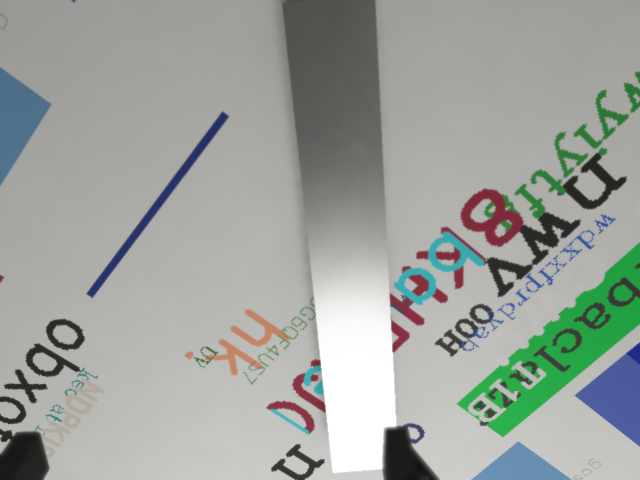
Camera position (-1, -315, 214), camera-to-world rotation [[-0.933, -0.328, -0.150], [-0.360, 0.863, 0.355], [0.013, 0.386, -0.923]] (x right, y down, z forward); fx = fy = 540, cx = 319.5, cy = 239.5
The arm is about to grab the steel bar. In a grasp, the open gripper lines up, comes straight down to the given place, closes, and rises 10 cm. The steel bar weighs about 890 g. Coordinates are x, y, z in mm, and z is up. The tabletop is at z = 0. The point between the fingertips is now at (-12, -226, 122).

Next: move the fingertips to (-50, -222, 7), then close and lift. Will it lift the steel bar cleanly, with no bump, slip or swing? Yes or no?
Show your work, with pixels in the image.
Open fingertips: (255, 280) and (425, 278)
Their height above the table: 7 mm
Way in: clear.
The fingers overlap it by 11 mm from their tips.
Width at the pads: 31 mm
Once gripped, the pads press on it head-on.
Weight: about 890 g
Center of mass: (348, 267), 6 mm horizontally from the middle of where it's gripped
The pads can hold that.
Answer: Yes

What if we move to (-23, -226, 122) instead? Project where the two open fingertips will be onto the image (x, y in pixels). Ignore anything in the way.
(96, 463) and (427, 458)

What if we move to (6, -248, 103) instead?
(20, 297) and (338, 293)

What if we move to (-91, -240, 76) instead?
(379, 373) and (614, 370)

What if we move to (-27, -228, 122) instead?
(118, 461) and (449, 455)

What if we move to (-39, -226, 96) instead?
(192, 404) and (462, 400)

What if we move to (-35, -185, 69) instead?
(164, 438) and (377, 434)
